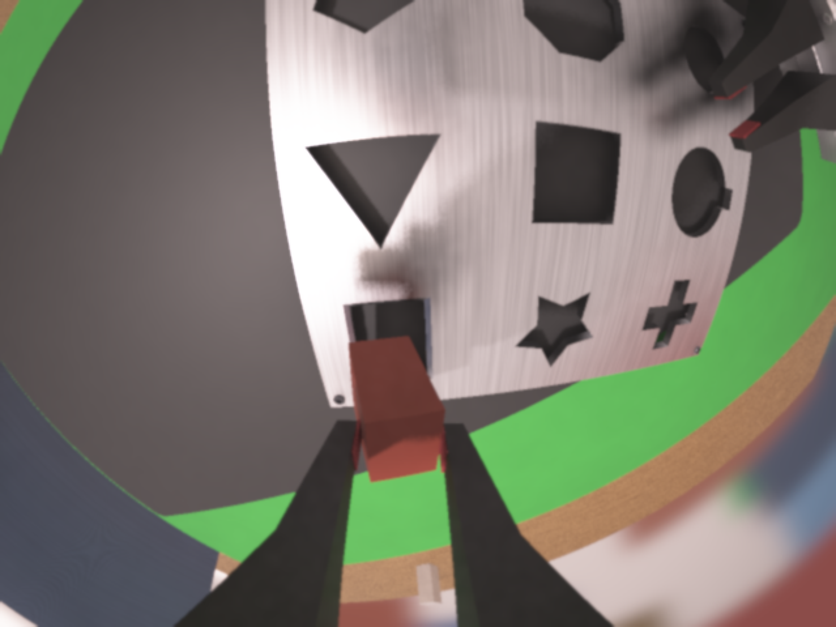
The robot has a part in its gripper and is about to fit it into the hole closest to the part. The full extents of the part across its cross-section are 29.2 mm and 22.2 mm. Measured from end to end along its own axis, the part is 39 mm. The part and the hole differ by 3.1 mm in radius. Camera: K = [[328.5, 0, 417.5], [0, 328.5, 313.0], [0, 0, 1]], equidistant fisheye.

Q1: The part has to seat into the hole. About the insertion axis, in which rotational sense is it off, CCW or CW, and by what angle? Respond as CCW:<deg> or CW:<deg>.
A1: CW:6
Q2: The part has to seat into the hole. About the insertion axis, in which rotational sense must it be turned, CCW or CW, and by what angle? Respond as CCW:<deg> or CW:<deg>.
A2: CCW:6
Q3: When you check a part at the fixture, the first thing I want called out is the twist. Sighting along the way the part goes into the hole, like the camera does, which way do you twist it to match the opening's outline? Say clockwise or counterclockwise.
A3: counterclockwise
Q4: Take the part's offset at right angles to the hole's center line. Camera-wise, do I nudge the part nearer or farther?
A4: nearer
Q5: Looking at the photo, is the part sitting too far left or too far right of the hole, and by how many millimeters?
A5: Too far left, 4.4 mm
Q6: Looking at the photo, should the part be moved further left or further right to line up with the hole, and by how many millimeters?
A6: Further right, 4.4 mm
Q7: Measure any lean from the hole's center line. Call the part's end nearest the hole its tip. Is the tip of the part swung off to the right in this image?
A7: No.
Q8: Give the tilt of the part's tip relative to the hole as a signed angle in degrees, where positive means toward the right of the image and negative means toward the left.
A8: -12°
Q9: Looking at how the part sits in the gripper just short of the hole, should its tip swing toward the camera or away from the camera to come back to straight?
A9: Its tip should swing 2° toward the camera.
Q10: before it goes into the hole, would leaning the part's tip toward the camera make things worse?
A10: no
